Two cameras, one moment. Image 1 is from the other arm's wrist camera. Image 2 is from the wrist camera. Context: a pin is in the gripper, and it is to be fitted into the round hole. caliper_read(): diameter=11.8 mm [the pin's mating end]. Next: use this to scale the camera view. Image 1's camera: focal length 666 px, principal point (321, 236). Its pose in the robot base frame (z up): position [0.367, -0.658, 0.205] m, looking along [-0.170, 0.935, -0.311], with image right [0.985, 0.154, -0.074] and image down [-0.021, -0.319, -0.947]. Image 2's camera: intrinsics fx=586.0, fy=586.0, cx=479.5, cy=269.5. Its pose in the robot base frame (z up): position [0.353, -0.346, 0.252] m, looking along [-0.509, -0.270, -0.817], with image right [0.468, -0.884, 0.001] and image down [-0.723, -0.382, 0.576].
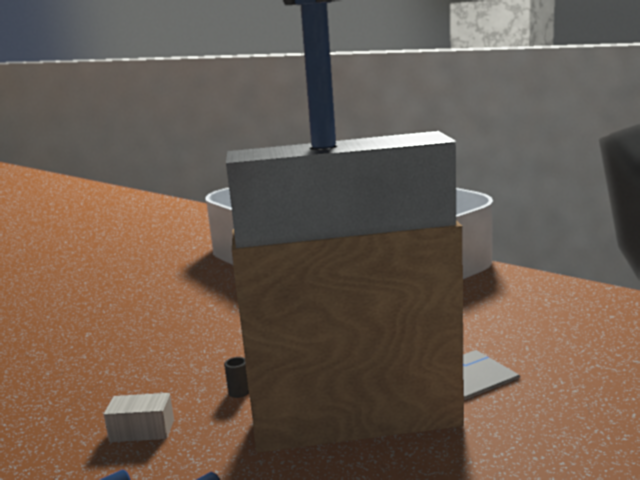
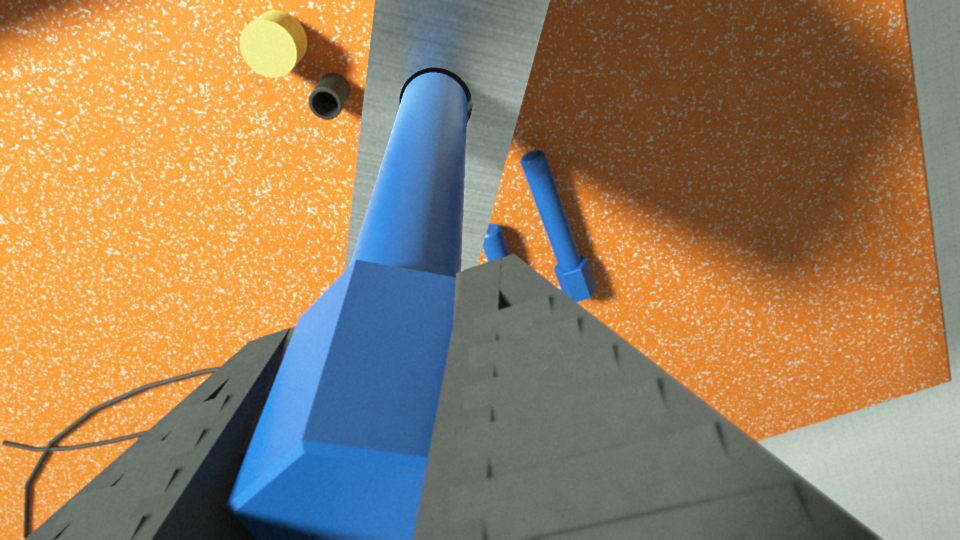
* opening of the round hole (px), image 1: (323, 147)
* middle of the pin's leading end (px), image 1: (323, 146)
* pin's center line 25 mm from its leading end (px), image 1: (319, 92)
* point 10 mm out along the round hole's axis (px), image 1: (321, 125)
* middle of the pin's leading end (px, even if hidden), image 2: (435, 103)
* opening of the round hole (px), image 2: (435, 104)
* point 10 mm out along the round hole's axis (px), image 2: (432, 125)
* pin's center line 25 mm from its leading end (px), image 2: (425, 161)
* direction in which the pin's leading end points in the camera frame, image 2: [0.00, -0.57, 0.82]
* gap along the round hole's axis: 0.0002 m
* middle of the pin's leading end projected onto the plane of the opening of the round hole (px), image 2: (435, 103)
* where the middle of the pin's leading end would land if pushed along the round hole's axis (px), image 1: (323, 147)
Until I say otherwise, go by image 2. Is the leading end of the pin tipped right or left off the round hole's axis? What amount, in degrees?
0.1° left
